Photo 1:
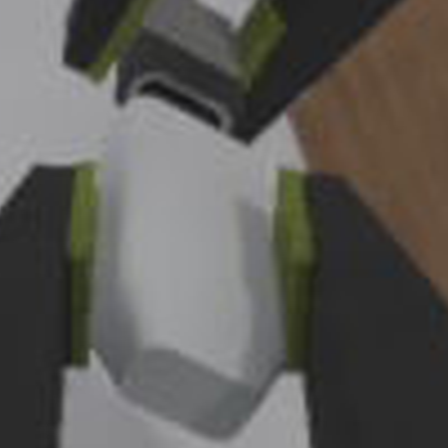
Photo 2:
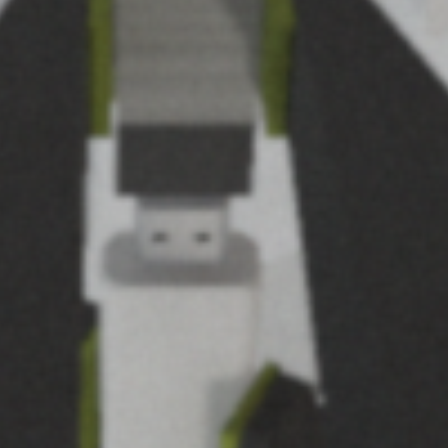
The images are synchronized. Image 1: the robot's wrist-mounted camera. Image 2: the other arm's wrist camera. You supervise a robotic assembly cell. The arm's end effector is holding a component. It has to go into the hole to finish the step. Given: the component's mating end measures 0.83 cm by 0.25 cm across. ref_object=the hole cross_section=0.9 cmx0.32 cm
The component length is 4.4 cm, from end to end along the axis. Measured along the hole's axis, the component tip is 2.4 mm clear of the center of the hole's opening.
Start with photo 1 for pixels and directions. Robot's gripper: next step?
It's lined up and straight, so slide it straight in.
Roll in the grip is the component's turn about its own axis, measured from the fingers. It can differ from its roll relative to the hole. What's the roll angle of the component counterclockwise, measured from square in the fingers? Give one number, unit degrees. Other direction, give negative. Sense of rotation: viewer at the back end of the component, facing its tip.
-28
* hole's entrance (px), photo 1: (179, 109)
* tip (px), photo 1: (180, 121)
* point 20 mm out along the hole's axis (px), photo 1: (183, 210)
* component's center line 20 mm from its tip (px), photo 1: (183, 226)
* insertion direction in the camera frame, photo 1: [0.02, -0.46, 0.89]
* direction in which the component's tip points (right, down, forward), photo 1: [0.02, -0.46, 0.89]
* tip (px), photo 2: (182, 198)
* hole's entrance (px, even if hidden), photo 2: (182, 178)
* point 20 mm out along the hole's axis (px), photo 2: (177, 341)
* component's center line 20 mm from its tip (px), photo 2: (177, 357)
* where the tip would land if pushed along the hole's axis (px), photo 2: (183, 177)
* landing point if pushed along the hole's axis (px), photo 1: (179, 111)
